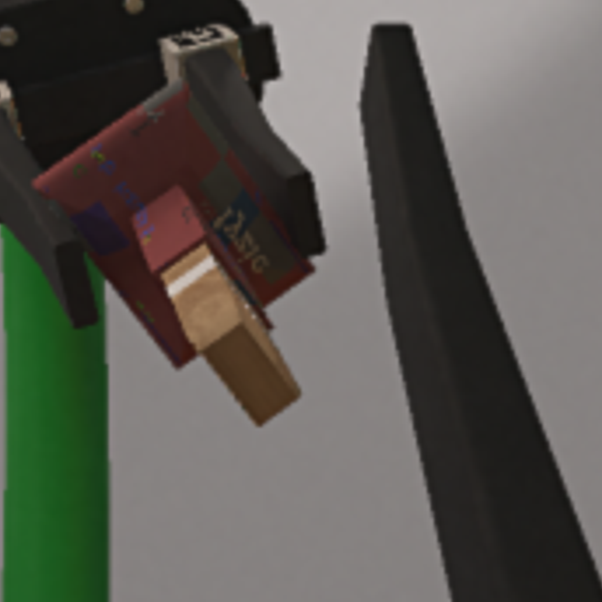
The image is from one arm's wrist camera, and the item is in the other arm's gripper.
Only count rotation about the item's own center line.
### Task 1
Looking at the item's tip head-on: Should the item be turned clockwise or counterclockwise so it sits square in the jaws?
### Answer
Clockwise
